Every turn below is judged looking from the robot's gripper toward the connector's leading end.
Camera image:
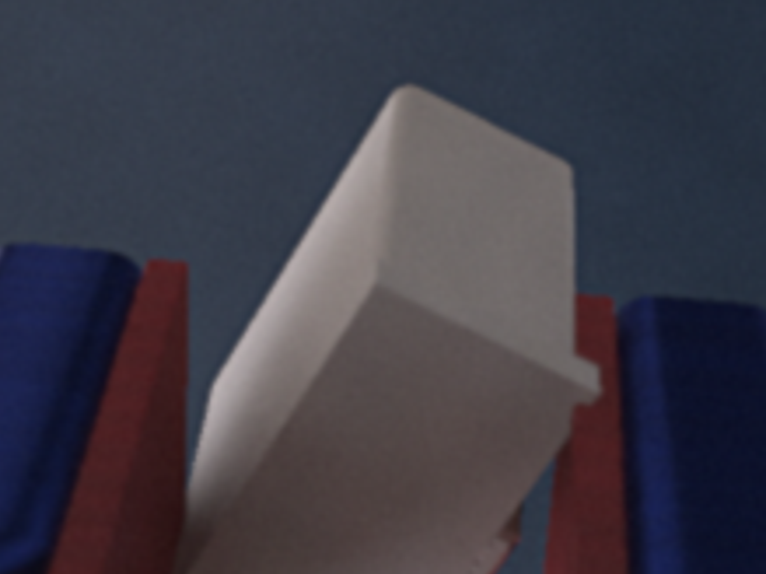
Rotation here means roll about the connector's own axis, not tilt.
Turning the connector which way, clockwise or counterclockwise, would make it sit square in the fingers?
counterclockwise
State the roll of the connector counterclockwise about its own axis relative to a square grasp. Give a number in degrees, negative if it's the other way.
-25
